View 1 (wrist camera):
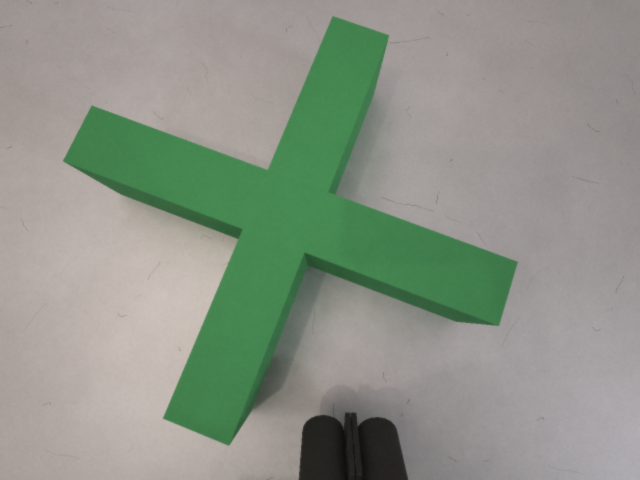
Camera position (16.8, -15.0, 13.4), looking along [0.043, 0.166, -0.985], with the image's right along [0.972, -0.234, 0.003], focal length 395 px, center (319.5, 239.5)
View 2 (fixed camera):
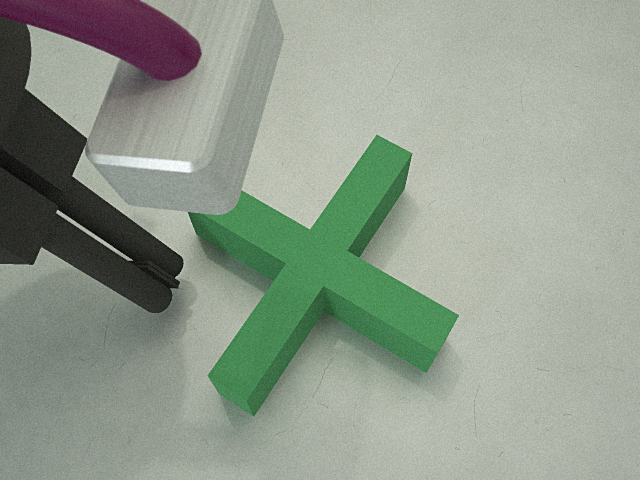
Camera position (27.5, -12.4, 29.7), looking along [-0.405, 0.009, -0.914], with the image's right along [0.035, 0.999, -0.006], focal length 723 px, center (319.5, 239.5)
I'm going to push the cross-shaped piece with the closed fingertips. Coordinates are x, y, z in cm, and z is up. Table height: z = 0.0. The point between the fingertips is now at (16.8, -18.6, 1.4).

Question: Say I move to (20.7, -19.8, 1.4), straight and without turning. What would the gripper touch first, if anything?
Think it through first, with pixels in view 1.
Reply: Path of the gripper's tip: (349, 431) to (494, 442)
Height above the table: 1.4 cm to 1.4 cm
Nothing is in the way.
Answer: Nothing
